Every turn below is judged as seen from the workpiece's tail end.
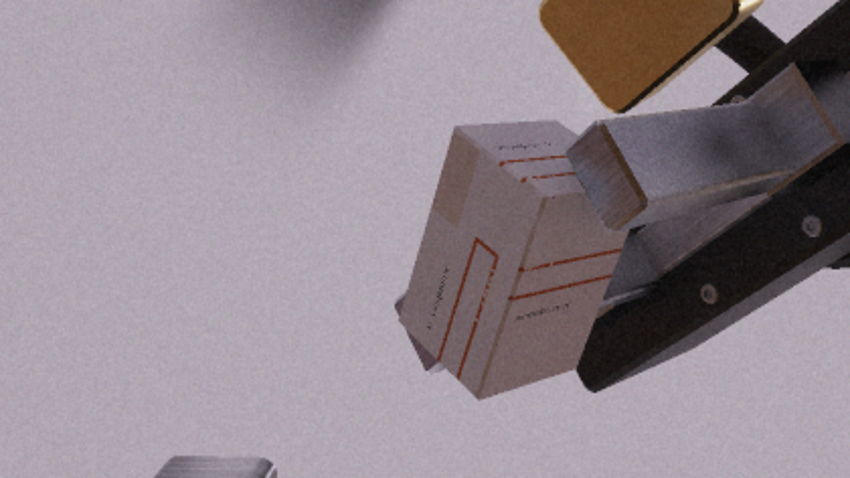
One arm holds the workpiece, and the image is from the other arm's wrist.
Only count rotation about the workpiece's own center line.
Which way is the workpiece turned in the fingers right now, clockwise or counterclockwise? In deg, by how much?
clockwise, 30 deg
